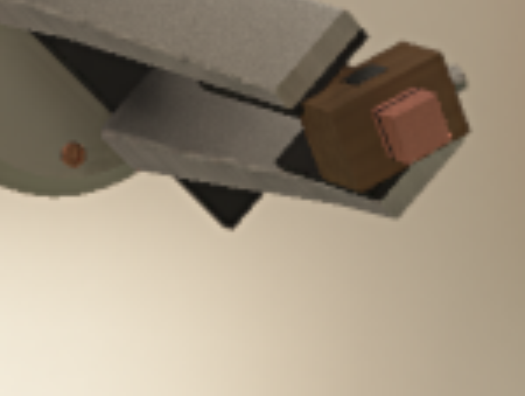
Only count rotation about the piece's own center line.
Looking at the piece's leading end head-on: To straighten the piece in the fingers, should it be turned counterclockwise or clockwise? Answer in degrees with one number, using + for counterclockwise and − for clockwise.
22
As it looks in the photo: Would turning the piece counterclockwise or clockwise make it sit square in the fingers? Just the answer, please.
Counterclockwise
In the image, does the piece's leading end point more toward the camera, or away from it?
Toward
